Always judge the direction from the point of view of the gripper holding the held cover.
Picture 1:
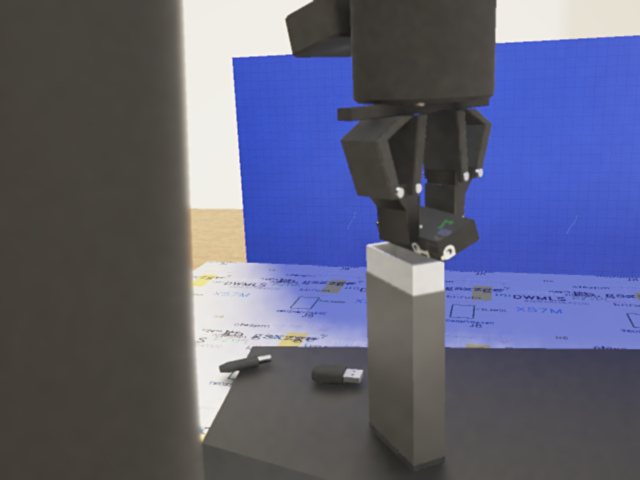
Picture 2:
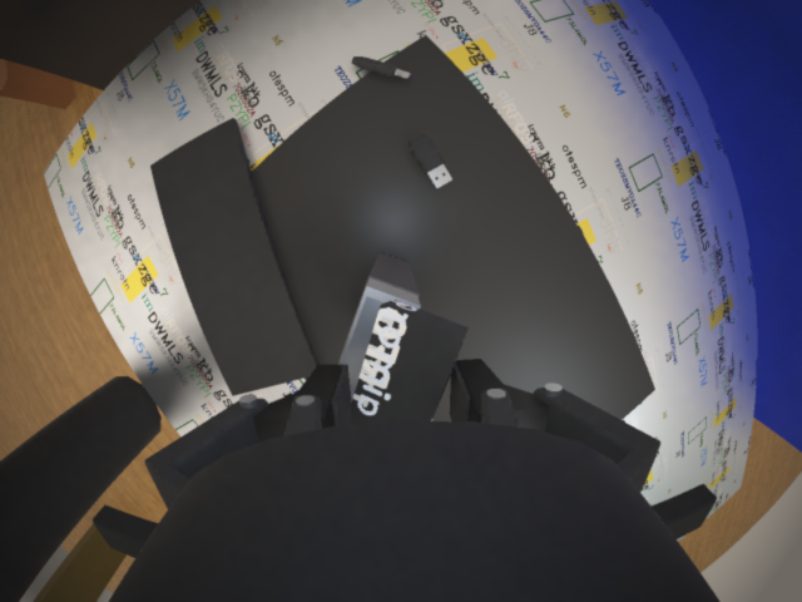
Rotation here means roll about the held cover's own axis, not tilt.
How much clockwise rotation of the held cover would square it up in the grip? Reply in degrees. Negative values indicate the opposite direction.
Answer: -20.0
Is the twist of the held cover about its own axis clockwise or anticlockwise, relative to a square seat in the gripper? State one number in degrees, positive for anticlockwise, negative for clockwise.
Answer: -20.0
